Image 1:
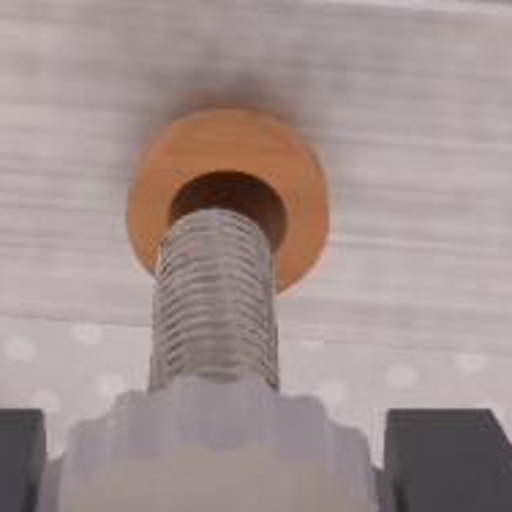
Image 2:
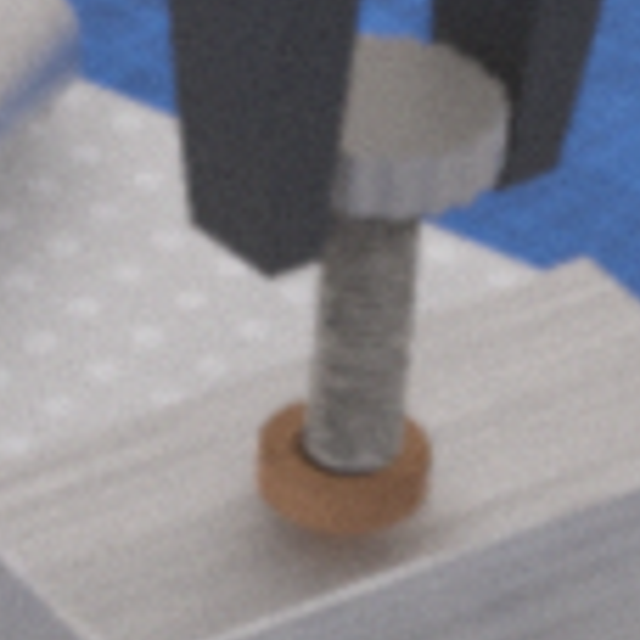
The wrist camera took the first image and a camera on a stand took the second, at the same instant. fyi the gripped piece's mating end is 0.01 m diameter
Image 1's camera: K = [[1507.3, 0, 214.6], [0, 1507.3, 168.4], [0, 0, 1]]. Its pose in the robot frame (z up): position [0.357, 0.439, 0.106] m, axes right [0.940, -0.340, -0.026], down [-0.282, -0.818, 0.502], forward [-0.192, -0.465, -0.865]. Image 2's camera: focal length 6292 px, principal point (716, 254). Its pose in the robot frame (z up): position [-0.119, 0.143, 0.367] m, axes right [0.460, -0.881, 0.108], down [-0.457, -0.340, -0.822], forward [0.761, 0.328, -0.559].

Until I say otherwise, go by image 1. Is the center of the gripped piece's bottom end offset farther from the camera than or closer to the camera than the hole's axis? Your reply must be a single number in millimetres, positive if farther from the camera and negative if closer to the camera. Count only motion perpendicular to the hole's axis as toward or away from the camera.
2.2
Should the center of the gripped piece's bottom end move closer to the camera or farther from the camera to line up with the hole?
closer
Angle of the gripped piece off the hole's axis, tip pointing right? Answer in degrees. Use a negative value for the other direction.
-1.4
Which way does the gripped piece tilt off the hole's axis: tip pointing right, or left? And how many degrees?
left, 1.4°
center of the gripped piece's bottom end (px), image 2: (352, 444)
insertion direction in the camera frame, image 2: [-0.11, 0.82, 0.56]
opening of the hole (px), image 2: (345, 446)
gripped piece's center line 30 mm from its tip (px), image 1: (214, 487)
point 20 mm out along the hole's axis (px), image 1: (222, 365)
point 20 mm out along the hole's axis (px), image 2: (360, 282)
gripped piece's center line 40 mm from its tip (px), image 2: (382, 97)
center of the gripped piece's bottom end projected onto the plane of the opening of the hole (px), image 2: (351, 461)
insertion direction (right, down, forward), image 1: [0.03, -0.50, 0.86]
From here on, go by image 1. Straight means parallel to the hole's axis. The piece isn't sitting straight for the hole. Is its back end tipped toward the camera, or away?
Toward
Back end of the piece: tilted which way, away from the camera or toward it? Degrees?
Toward the camera, 2.2°
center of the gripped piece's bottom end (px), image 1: (214, 256)
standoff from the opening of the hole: 2.0 mm
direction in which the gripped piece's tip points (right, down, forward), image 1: [0.00, -0.47, 0.88]
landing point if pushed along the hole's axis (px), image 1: (215, 243)
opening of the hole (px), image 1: (227, 221)
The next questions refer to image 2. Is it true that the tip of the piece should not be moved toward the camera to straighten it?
Yes
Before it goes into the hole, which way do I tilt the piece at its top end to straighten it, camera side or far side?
Camera side
